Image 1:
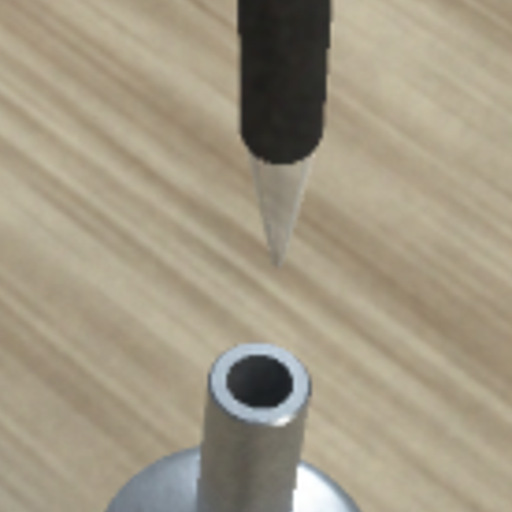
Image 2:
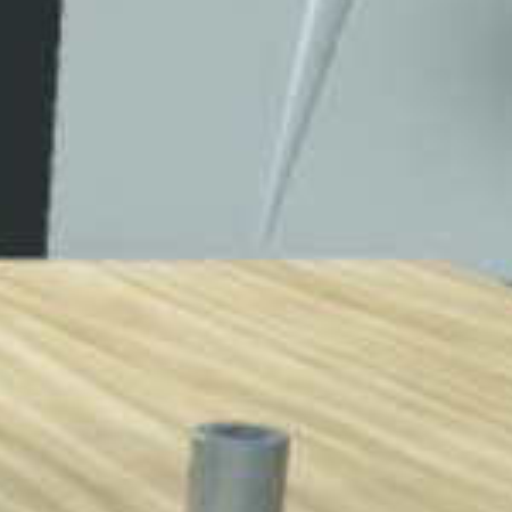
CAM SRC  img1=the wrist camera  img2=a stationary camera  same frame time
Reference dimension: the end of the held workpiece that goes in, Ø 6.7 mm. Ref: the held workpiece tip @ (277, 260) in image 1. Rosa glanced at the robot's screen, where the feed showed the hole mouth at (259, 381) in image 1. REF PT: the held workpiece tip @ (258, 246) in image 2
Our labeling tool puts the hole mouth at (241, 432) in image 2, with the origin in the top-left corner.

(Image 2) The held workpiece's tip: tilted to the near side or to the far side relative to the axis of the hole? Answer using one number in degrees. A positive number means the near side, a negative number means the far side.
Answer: 16
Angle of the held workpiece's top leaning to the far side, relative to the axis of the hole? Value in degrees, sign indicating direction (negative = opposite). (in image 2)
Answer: 16
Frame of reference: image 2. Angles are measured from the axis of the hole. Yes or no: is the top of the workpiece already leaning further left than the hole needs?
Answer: no
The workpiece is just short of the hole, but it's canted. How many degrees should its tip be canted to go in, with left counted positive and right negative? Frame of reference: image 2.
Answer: -9°
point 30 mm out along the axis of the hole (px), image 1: (284, 190)
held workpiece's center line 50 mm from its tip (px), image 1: (284, 21)
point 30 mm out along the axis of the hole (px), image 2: (263, 162)
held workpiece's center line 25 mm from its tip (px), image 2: (314, 26)
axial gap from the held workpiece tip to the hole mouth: 20.7 mm
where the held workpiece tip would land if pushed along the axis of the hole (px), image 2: (242, 430)
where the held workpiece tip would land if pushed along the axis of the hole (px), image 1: (260, 387)
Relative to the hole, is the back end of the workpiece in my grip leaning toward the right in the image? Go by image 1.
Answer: No
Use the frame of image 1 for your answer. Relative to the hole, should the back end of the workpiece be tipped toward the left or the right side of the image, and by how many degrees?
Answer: Toward the right side, 2 degrees
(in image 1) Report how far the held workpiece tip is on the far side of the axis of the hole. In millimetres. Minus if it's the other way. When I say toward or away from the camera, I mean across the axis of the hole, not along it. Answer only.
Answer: -0.8
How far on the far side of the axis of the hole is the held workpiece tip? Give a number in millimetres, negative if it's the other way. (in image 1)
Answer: -0.8
